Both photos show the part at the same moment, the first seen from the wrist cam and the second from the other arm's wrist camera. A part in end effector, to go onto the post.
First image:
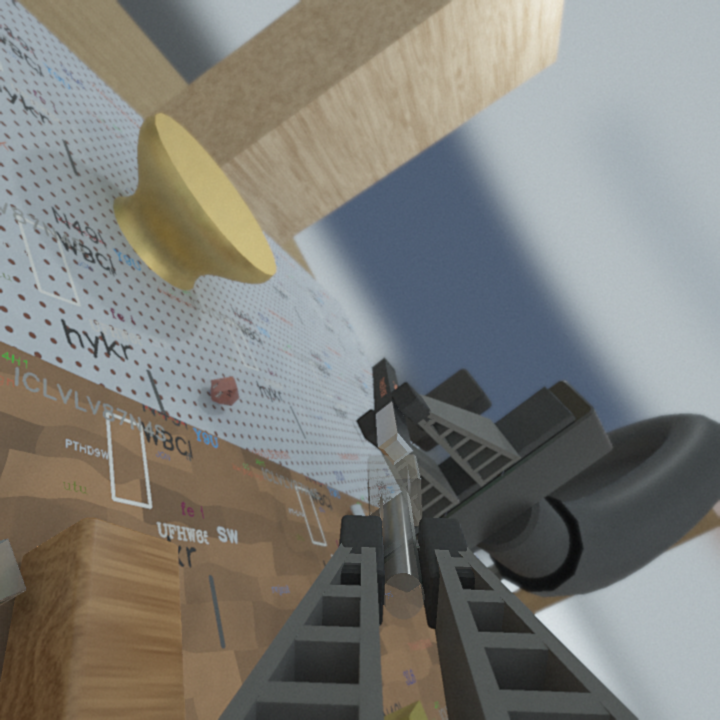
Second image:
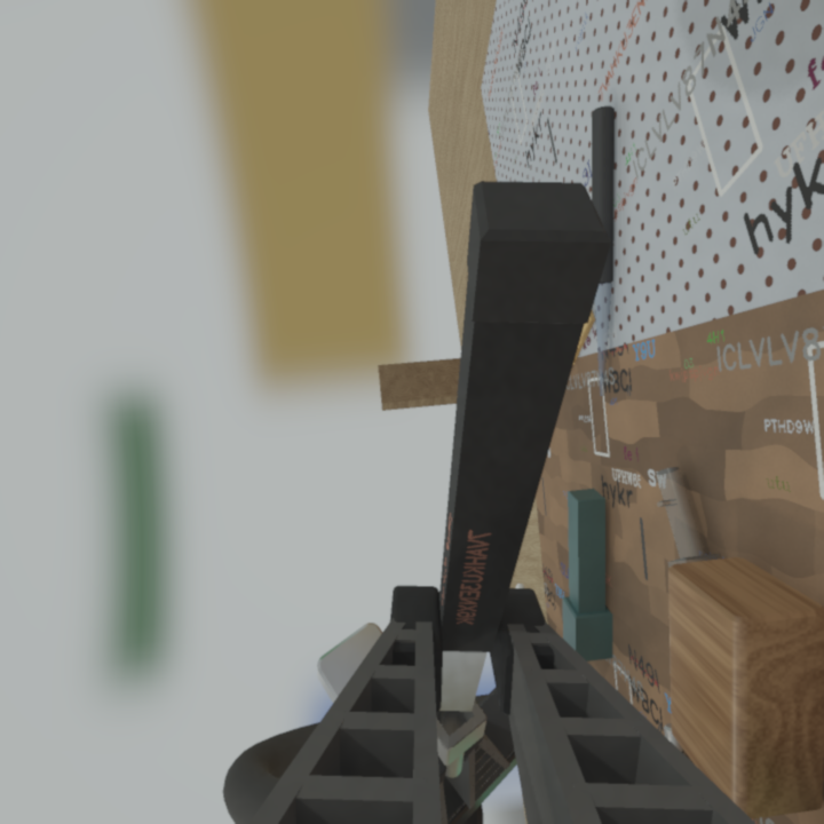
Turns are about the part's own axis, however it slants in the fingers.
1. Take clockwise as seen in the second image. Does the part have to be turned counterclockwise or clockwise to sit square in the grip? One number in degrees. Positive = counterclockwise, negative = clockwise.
5
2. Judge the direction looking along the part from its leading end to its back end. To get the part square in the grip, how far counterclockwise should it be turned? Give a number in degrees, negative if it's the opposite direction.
5
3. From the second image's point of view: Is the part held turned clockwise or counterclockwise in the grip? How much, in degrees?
Clockwise, 5°
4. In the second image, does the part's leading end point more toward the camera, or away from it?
Toward
